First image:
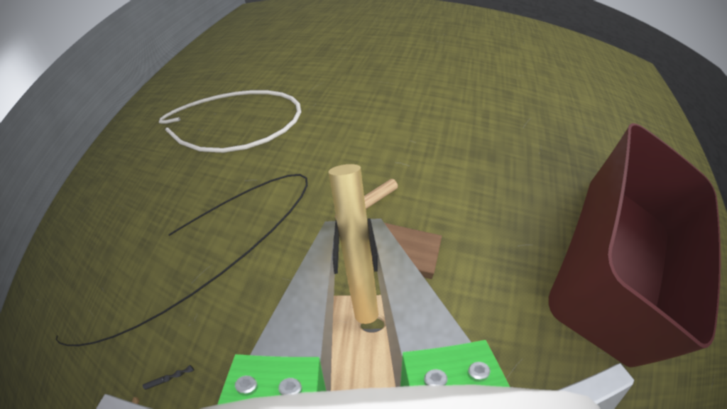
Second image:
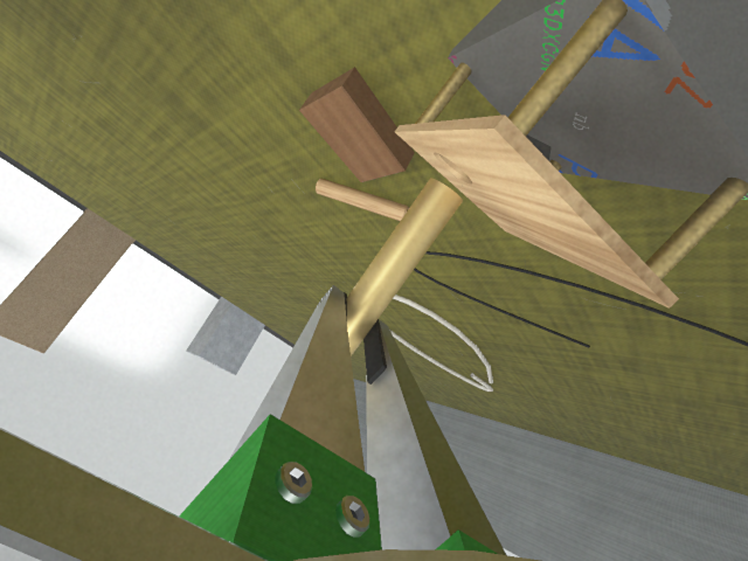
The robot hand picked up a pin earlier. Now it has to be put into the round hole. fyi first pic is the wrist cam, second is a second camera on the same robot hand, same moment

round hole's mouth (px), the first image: [372, 322]
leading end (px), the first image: [366, 314]
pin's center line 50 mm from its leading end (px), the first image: [354, 236]
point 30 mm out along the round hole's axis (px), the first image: [369, 279]
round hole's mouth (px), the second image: [452, 168]
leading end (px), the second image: [446, 190]
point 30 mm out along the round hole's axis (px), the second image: [394, 242]
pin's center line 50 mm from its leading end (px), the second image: [359, 312]
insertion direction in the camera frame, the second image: [0.61, -0.77, -0.19]
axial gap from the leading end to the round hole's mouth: 6.3 mm
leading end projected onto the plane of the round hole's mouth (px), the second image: [459, 174]
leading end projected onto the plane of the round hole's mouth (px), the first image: [367, 323]

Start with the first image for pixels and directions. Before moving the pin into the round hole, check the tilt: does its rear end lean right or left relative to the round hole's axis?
left

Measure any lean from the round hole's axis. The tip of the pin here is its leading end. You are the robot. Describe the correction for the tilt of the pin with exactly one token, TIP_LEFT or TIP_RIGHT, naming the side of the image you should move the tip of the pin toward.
TIP_LEFT

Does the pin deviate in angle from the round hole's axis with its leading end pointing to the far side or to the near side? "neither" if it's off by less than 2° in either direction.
far side

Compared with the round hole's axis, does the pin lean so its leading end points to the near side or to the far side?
far side

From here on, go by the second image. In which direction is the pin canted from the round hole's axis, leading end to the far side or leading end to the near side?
far side

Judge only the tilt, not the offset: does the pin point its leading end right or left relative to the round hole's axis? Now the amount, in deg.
left, 4°
